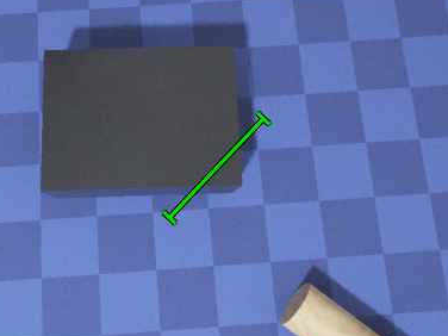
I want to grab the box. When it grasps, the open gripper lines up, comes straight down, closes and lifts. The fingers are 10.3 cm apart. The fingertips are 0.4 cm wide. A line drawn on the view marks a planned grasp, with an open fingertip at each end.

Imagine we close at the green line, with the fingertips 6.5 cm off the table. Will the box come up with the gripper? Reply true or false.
false
